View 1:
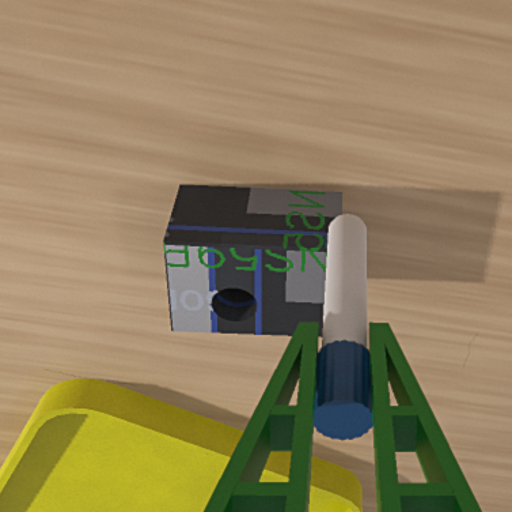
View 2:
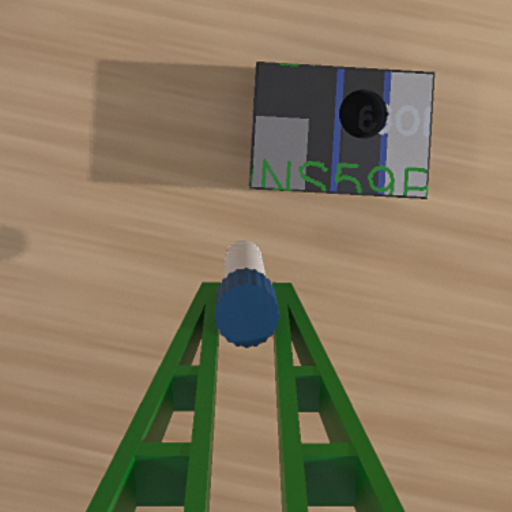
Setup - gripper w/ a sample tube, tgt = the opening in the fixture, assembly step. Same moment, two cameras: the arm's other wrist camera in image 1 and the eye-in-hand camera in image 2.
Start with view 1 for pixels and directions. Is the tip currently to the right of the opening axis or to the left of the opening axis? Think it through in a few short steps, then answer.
Tip at [347, 227], opening at [234, 304]
Gap along the axis ≈ 9.2 mm
Pushed straight in, it lands at [347, 202]
Its miss has a component of 103.0 px to the right
Scale that way ≈ 4.14 px/mm
Offset = 103.0 / 4.14 = 24.9 mm
=> Right
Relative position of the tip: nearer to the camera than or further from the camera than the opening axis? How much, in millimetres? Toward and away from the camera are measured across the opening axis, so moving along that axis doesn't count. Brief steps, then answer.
Tip at [347, 227], opening at [234, 304]
Gap along the axis ≈ 9.2 mm
Pushed straight in, it lands at [347, 202]
Its miss has a component of 111.5 px nearer to the camera
Scale that way ≈ 3.14 px/mm
Offset = 111.5 / 3.14 = 35.5 mm
=> Nearer, 35.5 mm
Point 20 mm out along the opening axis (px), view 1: [224, 366]
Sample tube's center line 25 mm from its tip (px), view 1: [345, 308]
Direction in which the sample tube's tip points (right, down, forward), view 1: [0.01, -0.56, 0.83]
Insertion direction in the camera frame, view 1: [-0.01, -0.56, 0.83]
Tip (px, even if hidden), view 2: [243, 257]
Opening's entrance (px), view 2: [363, 114]
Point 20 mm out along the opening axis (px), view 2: [377, 113]
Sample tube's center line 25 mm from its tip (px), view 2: [244, 281]
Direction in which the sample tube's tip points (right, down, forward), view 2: [-0.03, -0.01, 1.00]
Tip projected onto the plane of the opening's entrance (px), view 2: [243, 250]
